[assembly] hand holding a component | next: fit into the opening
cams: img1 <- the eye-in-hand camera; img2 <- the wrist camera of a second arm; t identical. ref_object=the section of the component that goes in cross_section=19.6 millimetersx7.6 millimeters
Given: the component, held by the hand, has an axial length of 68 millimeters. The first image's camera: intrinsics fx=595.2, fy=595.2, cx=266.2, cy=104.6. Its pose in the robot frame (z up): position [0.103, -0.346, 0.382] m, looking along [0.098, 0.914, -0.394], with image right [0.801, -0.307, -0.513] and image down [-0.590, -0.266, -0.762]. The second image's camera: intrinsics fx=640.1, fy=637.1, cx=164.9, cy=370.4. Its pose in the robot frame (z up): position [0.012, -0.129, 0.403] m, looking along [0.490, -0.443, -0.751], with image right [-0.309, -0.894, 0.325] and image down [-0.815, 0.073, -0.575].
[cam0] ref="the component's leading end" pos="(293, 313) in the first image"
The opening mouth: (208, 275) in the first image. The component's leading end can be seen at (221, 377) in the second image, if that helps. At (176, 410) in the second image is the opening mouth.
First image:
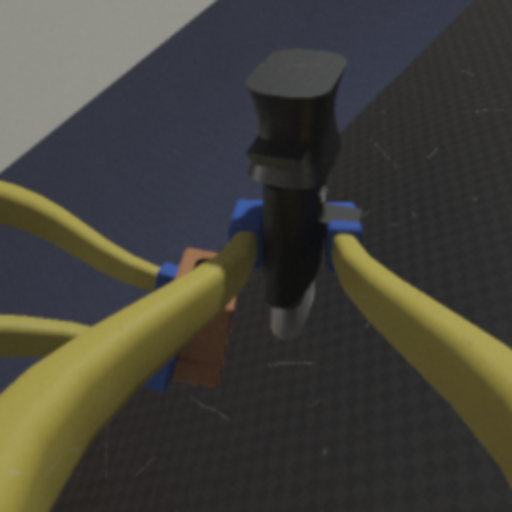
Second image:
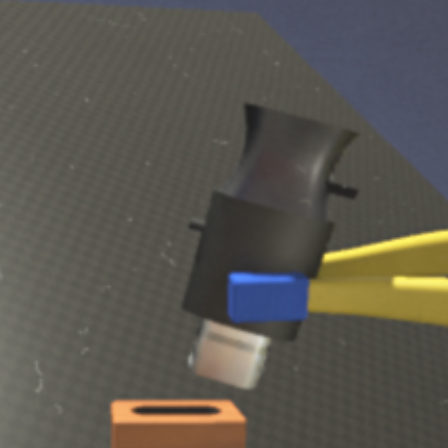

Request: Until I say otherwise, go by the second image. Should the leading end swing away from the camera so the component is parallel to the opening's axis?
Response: No

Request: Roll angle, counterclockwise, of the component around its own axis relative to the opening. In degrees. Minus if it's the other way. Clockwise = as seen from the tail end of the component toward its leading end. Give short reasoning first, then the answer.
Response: Across its leading end, its midline runs from (189, 367) to (253, 387)
Matched to the opening, that would run from (189, 370) to (252, 383)
So it's rolled about 15° clockwise
Answer: -15

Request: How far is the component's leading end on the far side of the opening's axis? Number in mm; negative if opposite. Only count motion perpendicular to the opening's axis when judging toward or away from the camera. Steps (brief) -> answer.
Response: The second image: leading end at (221, 377), opening at (176, 410)
The first image: leading end at (293, 313), opening at (208, 275)
Let g be the gap along the axis, d the offset away from the second image's camera, and s the offset to the right in the second image
s ≈ 11.0 mm
In the second image it looks 9.4 mm out along the axis: 0.96 g + 0.27 d - 0.01 s = 9.4
In the first image it looks 23.7 mm across the axis (right is positive): 0.98 d - 0.21 s = 23.7
Solving: g = 2.4 mm, d = 26.5 mm
Answer: +26.5

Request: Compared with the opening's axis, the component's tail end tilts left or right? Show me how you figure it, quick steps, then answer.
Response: Leading end at (221, 377)
50 mm back along its center line: (277, 195)
If it were straight, that would be at (229, 188)
The difference has a component of 47.0 px right
At about 3.99 px/mm, that's 47.0 / 3.99 = 11.8 mm
Its tail end leans asin(11.8 / 50) = 14° that way, so its leading end points left
Answer: Right

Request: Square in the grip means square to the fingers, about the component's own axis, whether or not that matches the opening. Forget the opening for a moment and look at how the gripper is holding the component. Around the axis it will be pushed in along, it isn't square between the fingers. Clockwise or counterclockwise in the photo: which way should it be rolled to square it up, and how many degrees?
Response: counterclockwise, 15 degrees

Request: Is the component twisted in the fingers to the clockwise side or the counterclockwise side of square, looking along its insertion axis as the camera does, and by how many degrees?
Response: the clockwise side, 15 degrees
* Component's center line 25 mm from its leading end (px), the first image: (294, 235)
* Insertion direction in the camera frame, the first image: [-0.18, 0.96, 0.22]
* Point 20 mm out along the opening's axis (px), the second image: (178, 325)
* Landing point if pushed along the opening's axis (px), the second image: (220, 386)
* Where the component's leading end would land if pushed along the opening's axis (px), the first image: (291, 322)

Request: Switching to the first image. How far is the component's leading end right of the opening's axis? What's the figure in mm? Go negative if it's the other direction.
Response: +24.9

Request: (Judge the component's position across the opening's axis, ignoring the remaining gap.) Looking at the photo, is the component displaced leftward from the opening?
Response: No
